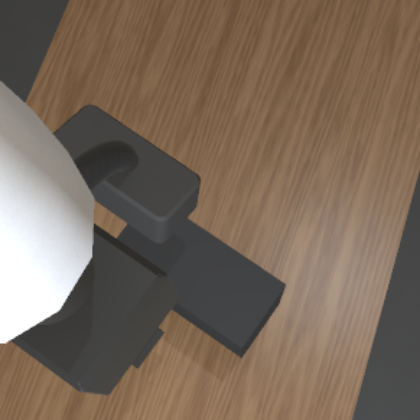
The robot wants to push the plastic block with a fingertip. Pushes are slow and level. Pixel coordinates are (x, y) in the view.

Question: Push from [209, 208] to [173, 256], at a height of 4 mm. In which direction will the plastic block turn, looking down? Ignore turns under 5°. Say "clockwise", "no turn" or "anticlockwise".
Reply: anticlockwise
